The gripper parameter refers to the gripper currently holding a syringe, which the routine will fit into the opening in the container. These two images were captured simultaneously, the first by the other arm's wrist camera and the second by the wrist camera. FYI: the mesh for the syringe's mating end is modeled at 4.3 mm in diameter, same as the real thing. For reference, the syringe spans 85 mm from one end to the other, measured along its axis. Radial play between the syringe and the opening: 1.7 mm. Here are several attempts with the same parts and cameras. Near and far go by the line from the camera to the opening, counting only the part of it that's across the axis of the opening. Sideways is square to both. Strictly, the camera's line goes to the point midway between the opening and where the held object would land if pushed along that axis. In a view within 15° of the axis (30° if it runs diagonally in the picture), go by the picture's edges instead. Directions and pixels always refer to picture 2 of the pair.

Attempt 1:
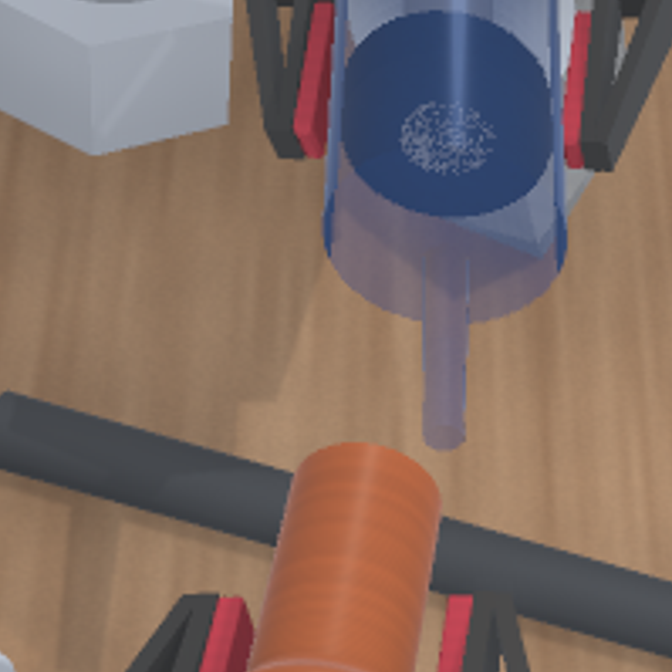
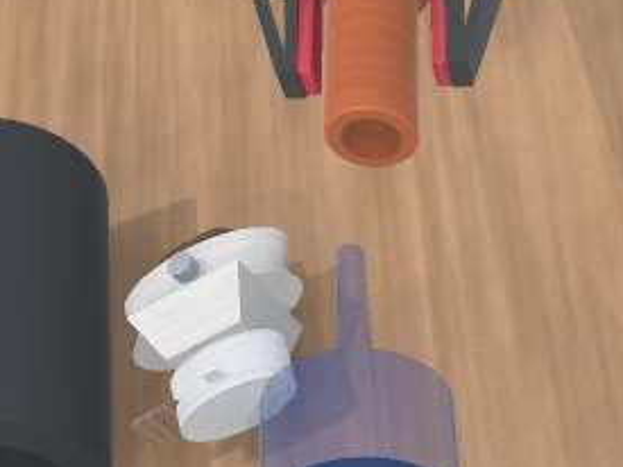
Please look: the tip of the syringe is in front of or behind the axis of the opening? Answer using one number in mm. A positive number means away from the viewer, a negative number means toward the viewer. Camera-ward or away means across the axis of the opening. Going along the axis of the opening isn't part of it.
+6.1

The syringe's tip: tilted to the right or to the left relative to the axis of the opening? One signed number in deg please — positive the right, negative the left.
-2.8

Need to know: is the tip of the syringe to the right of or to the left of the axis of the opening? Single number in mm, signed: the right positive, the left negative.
-2.5

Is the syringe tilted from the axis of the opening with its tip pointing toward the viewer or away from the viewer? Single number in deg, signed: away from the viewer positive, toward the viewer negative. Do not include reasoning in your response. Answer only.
+8.9

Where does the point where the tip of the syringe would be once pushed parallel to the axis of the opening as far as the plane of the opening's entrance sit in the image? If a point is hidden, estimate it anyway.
(351, 168)

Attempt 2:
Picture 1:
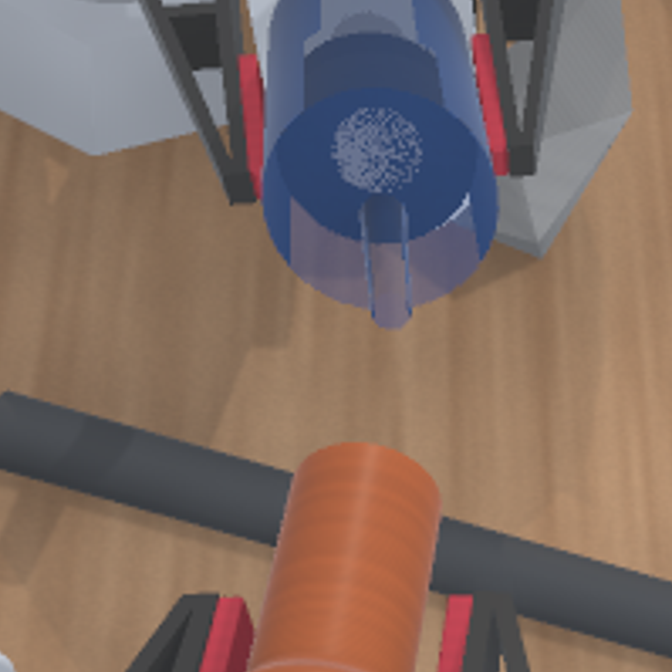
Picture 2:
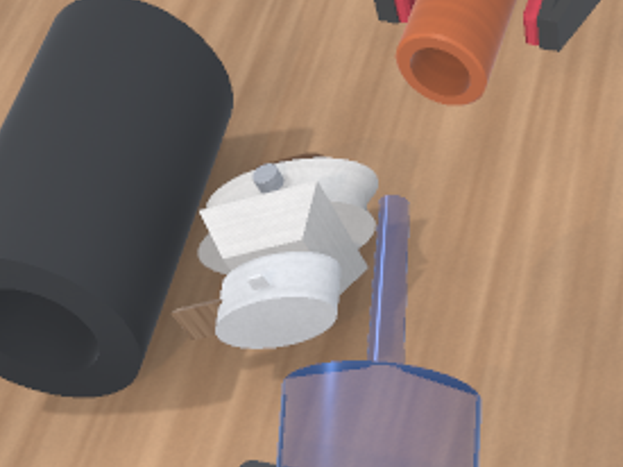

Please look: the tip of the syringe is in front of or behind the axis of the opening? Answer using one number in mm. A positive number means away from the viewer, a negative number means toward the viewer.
-1.5

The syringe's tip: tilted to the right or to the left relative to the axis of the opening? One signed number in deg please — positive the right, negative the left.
-15.1

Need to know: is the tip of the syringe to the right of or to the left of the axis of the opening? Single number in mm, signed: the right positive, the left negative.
+0.2

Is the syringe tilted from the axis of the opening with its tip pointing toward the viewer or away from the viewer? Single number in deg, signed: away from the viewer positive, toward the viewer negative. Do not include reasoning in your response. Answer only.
-6.8

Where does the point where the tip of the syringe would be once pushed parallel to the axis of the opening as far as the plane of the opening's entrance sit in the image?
(445, 65)
